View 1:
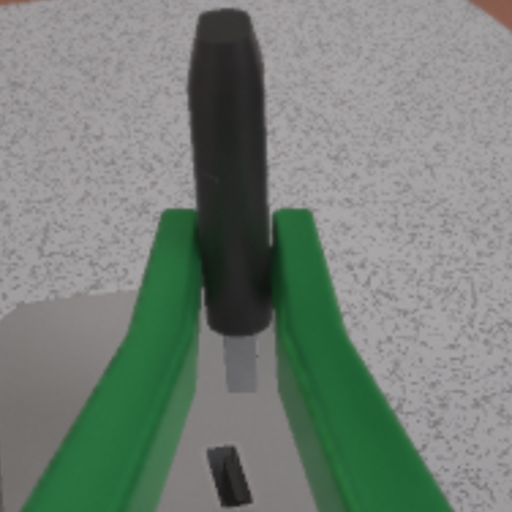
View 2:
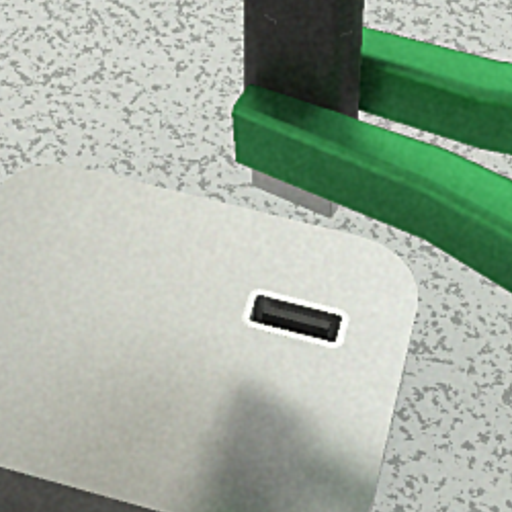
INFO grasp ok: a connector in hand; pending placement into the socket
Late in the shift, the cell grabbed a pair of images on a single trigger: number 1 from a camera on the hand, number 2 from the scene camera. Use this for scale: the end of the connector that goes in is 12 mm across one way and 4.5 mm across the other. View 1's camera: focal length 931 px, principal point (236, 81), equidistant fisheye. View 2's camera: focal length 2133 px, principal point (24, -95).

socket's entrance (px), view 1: (228, 476)
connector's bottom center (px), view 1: (243, 364)
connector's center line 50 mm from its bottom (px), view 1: (225, 54)
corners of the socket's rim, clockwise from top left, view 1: (204, 449), (234, 444), (253, 503), (222, 509)
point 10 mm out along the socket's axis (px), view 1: (230, 438)
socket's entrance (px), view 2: (295, 318)
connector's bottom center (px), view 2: (298, 191)
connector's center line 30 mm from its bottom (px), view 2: (302, 42)
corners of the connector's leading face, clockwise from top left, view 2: (266, 163), (345, 197), (331, 220), (251, 186)
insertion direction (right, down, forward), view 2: [0.00, 0.75, 0.66]
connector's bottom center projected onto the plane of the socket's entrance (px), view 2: (283, 303)
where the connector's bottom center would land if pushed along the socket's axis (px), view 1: (237, 463)
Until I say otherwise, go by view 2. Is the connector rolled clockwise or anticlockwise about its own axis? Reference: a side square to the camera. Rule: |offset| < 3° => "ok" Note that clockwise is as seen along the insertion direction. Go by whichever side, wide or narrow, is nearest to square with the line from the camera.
clockwise
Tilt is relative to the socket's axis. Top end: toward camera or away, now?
toward
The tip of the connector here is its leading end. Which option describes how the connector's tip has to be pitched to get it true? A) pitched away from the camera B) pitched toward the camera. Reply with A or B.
B
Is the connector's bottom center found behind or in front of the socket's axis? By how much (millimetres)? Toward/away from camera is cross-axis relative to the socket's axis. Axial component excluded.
behind, 2 mm
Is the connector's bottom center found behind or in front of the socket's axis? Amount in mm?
behind, 2 mm
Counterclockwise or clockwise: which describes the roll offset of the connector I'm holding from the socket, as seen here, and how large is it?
Clockwise, 13.9°.
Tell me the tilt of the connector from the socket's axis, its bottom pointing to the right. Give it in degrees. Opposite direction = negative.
3.7
